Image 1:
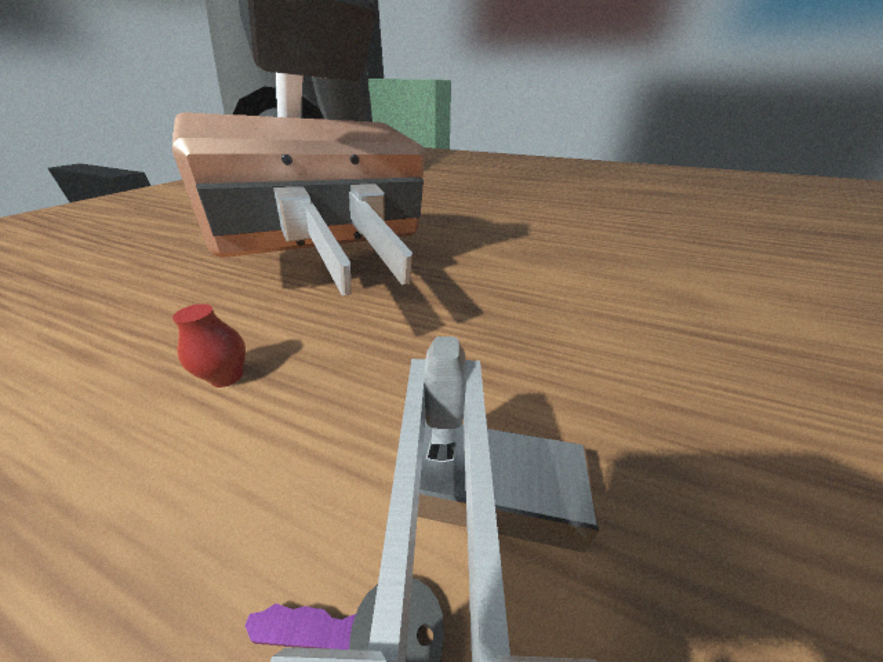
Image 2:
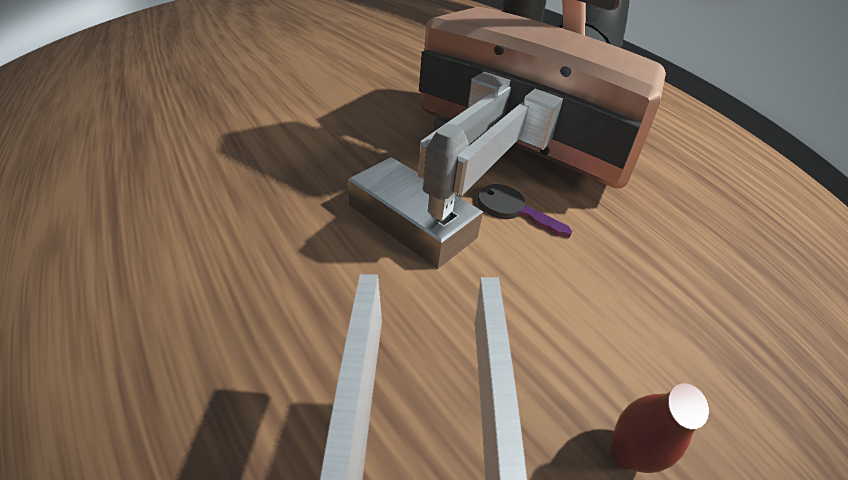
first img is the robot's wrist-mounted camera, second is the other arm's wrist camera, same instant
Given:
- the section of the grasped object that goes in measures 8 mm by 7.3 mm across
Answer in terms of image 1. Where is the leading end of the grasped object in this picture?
x=444, y=433
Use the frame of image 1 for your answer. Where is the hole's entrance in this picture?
x=442, y=448
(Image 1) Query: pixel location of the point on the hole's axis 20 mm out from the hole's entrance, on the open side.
x=443, y=406
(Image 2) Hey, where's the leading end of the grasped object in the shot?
x=439, y=212
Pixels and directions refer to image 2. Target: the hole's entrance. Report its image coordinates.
x=443, y=215
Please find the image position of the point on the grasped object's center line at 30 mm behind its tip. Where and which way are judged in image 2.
x=447, y=144
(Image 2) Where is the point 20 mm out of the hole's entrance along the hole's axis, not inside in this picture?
x=449, y=174
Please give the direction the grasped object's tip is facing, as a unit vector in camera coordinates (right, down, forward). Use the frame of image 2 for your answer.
[-0.07, 0.72, 0.69]
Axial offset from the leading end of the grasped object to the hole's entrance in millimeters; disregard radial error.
4 mm
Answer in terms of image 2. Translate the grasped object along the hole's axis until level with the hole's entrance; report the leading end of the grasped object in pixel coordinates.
x=438, y=219
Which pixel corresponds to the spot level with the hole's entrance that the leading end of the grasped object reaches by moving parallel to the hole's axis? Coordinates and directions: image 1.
x=443, y=440
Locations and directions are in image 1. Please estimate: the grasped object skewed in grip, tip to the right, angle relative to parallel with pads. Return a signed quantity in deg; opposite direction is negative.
0
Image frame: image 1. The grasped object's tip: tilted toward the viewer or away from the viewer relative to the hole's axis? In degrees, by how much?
0°
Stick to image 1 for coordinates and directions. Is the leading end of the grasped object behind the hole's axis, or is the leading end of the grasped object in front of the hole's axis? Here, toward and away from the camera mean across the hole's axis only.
Behind
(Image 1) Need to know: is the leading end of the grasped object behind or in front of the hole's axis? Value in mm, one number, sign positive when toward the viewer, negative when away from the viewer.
-3
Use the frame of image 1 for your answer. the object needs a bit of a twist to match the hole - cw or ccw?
cw
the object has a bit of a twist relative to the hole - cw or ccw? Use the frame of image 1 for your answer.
ccw
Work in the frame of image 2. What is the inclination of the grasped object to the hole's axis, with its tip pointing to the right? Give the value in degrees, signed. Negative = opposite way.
0
